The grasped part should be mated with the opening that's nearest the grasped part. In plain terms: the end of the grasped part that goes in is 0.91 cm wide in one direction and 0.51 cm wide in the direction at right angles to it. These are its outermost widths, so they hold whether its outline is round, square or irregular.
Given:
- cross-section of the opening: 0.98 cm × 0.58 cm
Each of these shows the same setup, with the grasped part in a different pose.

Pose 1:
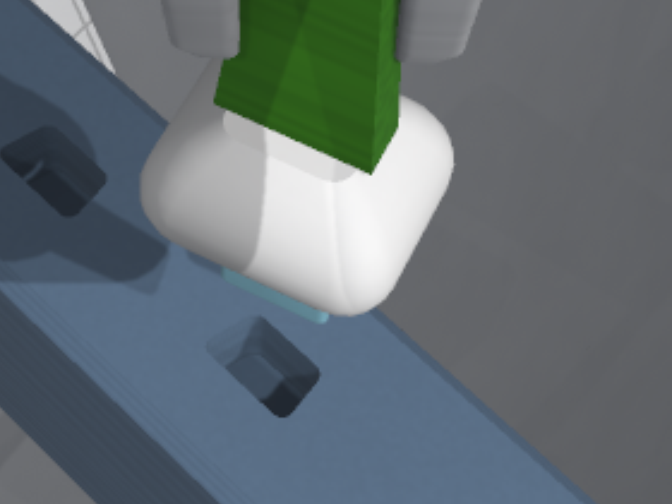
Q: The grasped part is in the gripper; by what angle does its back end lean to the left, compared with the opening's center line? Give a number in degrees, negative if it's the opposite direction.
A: -2
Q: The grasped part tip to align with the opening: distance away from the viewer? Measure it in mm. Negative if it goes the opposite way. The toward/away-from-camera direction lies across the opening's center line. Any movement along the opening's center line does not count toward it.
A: -1
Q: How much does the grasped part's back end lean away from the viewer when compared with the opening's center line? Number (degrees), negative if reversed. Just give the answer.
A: -1
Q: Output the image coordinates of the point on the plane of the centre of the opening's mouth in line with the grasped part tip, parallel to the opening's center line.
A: (280, 350)

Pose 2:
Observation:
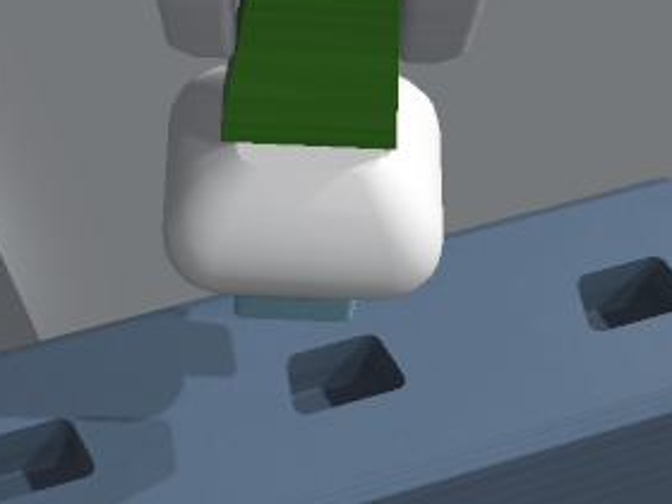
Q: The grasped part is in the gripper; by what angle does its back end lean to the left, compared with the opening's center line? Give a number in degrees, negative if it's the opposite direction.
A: 0
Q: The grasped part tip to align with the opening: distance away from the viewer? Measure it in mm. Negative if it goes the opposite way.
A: 0
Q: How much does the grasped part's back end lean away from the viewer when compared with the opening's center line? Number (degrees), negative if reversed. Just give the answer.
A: 0
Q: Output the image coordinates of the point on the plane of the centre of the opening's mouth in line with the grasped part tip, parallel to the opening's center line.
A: (286, 362)

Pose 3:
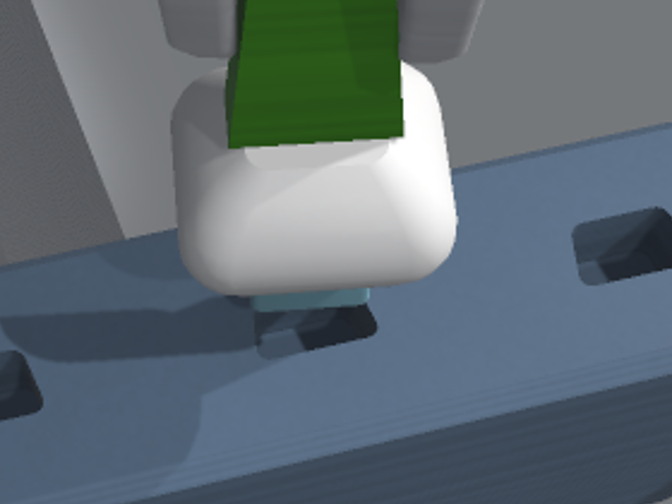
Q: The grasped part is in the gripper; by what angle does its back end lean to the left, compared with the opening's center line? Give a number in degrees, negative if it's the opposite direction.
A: 1
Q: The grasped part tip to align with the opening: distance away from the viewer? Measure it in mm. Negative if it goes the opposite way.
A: -1
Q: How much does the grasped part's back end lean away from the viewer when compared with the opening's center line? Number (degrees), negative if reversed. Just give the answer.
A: 1
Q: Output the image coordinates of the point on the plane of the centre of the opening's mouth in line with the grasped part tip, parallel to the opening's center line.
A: (306, 300)

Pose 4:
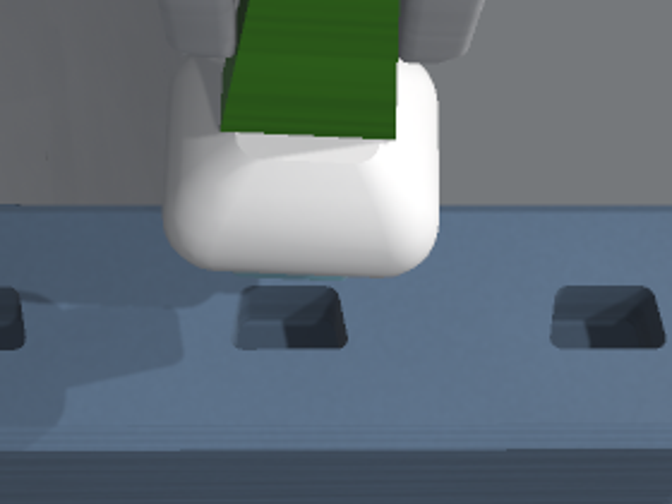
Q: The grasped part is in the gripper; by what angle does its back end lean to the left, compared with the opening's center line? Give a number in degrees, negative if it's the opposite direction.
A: -2
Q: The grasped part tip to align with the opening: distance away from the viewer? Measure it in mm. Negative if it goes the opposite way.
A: -1
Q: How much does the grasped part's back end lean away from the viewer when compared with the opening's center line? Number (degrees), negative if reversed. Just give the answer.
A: 0
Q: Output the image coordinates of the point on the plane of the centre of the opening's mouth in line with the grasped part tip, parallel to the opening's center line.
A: (287, 301)
